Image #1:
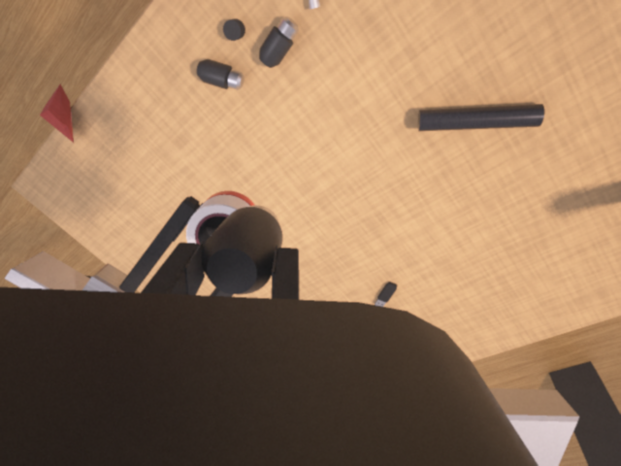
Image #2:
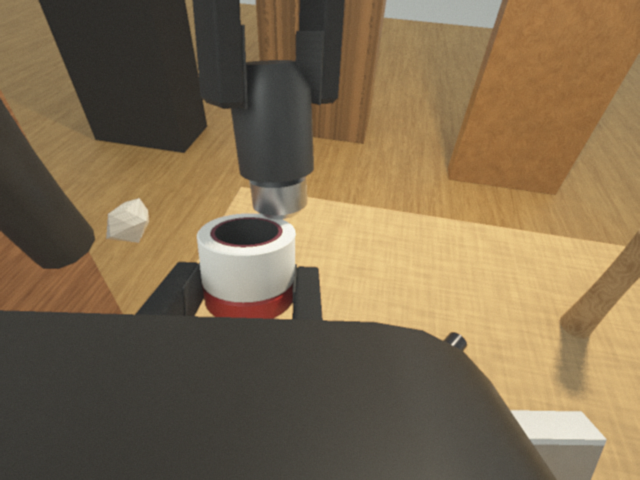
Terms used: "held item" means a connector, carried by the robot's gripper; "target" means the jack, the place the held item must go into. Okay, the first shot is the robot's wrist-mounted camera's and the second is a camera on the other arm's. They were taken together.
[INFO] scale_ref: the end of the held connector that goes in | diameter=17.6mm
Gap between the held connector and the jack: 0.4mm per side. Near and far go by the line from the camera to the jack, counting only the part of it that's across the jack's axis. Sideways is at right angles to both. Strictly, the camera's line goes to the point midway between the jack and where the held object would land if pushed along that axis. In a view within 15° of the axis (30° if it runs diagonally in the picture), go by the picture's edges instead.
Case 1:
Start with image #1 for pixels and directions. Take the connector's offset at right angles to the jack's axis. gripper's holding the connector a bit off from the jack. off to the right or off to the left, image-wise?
to the right
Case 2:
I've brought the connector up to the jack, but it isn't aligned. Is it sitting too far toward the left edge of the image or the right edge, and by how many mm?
The right edge, 12.2 mm
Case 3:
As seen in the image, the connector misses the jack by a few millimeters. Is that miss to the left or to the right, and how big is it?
To the right, 12.2 mm
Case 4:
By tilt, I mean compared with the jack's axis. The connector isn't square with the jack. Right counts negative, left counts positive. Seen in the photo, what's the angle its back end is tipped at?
5°
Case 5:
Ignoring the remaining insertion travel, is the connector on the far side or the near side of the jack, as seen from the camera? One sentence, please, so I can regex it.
It is on the near side.
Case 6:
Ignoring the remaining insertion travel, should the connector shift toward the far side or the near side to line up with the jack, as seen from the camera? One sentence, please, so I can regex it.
It should shift toward the far side.
